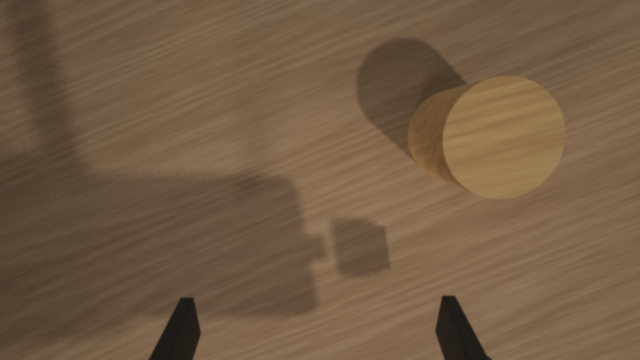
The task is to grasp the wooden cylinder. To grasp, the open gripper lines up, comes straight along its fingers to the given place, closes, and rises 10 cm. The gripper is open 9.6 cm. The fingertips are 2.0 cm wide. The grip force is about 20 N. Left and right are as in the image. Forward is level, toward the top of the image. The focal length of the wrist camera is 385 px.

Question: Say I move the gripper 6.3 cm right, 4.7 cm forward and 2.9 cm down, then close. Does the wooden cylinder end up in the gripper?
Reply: No.
